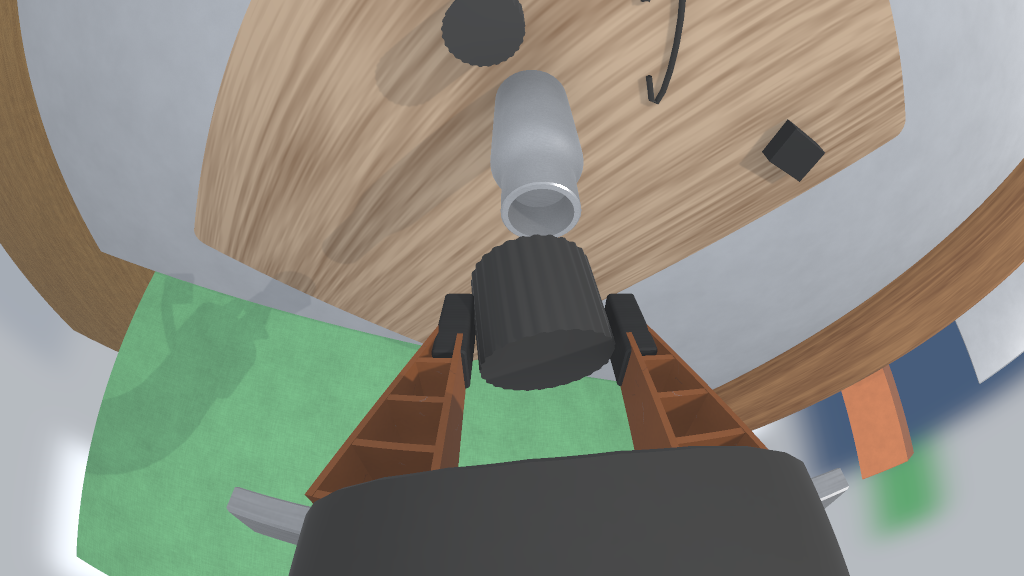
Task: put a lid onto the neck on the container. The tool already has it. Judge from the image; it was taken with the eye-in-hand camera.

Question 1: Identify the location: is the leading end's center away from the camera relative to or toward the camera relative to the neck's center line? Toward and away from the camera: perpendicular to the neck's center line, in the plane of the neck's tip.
Toward

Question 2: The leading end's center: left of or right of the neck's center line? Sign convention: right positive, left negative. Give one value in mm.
-4.9

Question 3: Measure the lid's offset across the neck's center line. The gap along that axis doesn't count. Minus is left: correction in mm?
4.9 mm

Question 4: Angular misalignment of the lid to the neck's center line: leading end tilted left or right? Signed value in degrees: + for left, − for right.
8

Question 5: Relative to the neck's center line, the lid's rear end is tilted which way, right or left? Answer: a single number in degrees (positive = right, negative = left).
8

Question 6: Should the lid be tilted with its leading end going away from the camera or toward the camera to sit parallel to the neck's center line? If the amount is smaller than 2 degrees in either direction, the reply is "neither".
neither

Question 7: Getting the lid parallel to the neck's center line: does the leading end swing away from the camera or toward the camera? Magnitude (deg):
0 degrees

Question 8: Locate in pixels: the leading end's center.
[530, 276]

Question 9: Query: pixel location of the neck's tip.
[541, 214]

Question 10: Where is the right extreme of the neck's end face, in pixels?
[579, 212]

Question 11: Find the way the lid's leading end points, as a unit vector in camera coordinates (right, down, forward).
[-0.14, -0.80, 0.59]

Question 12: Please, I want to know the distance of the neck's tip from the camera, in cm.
14.3 cm

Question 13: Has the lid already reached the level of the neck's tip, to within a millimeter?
No

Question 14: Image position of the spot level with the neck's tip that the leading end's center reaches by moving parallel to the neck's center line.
[527, 204]
